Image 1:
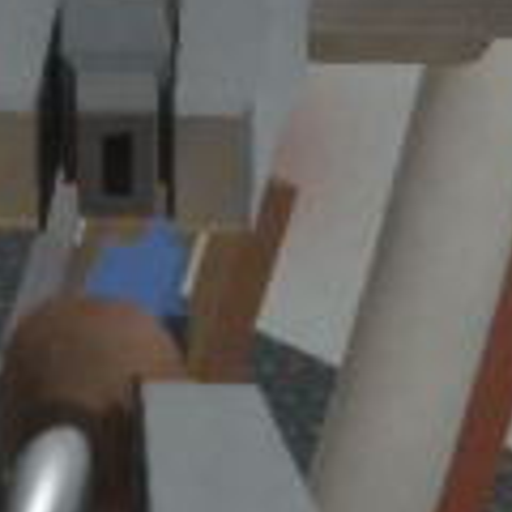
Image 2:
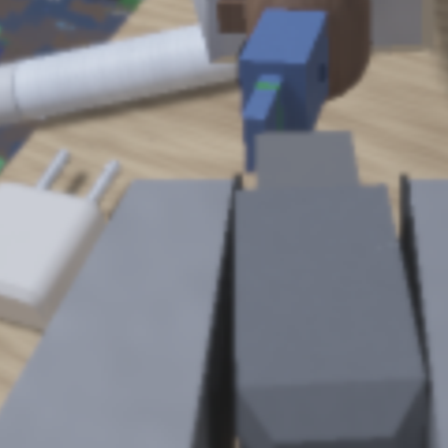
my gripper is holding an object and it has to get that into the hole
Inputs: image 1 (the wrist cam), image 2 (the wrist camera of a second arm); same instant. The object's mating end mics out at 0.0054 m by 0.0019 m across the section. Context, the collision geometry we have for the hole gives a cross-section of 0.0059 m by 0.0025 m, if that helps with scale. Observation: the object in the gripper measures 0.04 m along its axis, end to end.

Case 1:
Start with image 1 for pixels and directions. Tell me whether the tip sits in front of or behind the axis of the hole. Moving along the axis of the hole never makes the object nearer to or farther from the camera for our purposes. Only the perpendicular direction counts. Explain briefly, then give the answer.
Image 1: tip at x=163, y=247, hole at x=117, y=165
Image 2: tip at x=254, y=146, hole at x=303, y=192
Let g be the gap along the axis, d the offset away from image 1's camera, and s the offset to the right in image 1
s ≈ 3.3 mm
In image 1 it looks 6.6 mm out along the axis: 0.43 g + 0.9 d - 0.03 s = 6.6
In image 2 it looks 4.0 mm out along the axis: 0.53 g - 0.84 d + 0.11 s = 4.0
Solving: g = 10.6 mm, d = 2.4 mm
=> Behind
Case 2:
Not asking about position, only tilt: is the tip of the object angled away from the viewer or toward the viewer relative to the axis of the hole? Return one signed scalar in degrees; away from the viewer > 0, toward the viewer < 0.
1
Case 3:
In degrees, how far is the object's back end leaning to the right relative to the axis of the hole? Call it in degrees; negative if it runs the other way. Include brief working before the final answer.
Tip at x=163, y=247
30 mm back along its center line: x=61, y=472
If it were straight, that would be at x=182, y=483
The difference has a component of 120.5 px to the left
At about 16.29 px/mm, that's 120.5 / 16.29 = 7.4 mm
Its back end leans asin(7.4 / 30) = 14° that way, so its tip points to the right
=> -14
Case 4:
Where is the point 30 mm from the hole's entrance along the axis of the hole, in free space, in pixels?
x=123, y=358
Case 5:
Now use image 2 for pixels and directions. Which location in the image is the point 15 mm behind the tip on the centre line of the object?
x=292, y=61
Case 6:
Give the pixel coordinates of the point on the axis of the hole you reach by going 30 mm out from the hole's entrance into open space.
x=287, y=16
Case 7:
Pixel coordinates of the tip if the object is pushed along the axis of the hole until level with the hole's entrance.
x=257, y=220
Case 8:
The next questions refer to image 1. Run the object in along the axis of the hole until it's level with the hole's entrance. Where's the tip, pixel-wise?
x=158, y=188
